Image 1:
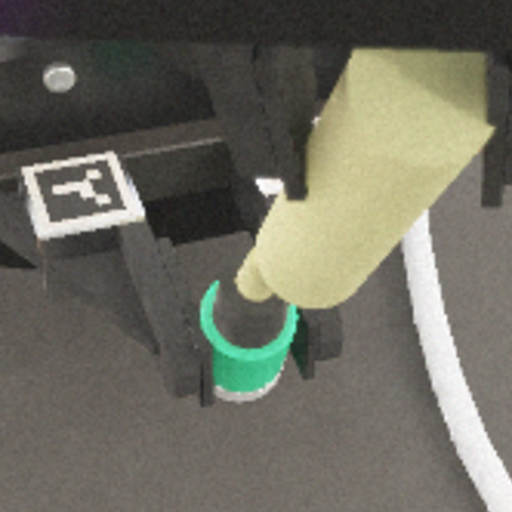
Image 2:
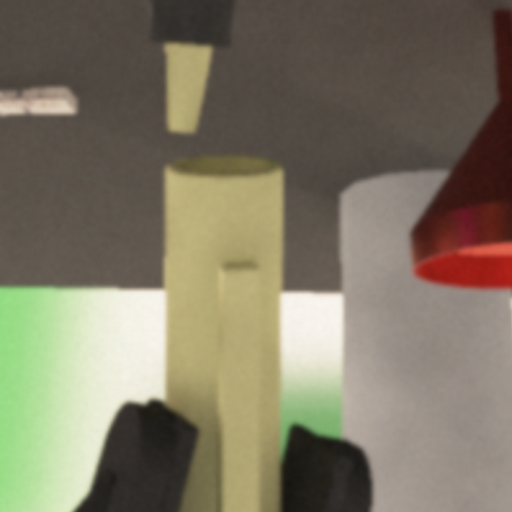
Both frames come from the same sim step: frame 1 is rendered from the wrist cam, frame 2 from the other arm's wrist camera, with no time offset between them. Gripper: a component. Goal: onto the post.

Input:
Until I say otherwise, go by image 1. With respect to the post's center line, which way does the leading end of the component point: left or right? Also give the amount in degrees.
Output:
6° left
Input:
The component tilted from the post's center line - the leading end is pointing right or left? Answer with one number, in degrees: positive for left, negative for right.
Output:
+6
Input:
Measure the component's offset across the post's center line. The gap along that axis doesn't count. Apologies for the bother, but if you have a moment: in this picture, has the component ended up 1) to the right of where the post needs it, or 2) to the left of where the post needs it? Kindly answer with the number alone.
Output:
1
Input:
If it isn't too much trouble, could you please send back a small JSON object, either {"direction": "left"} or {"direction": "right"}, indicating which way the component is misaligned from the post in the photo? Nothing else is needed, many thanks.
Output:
{"direction": "right"}
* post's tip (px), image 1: (262, 256)
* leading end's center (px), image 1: (311, 255)
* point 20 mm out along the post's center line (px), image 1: (274, 201)
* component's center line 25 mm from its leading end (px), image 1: (356, 190)
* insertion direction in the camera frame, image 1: [-0.27, 0.25, 0.93]
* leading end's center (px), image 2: (224, 164)
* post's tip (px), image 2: (181, 130)
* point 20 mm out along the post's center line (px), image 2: (167, 292)
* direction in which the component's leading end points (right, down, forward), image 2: [0.01, -1.00, -0.04]
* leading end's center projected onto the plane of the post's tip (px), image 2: (227, 132)
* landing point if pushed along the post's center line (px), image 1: (308, 265)
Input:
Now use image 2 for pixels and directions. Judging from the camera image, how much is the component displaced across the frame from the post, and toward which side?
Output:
5.7 mm toward the right
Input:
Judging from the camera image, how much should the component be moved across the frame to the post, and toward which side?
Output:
5.7 mm toward the left
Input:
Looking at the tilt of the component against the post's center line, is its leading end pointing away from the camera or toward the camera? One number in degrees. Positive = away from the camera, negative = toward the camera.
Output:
-3
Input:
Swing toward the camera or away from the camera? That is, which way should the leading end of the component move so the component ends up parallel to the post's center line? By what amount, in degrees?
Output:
3° away
